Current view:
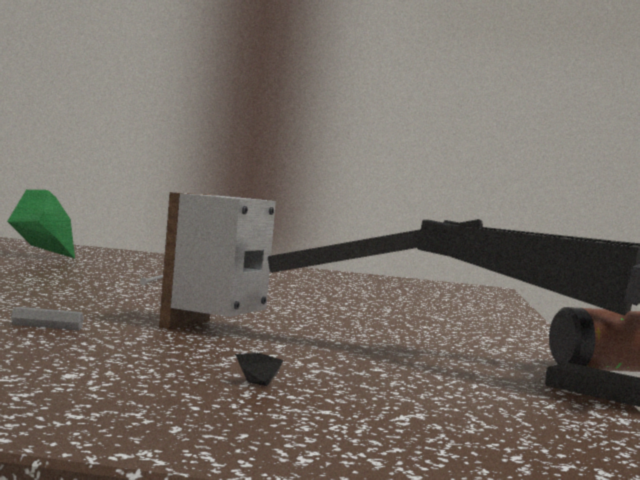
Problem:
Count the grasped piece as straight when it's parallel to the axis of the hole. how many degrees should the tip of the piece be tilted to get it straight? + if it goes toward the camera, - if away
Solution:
-9°
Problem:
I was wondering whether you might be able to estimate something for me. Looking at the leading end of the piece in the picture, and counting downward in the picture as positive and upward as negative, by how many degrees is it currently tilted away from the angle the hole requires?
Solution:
+16°
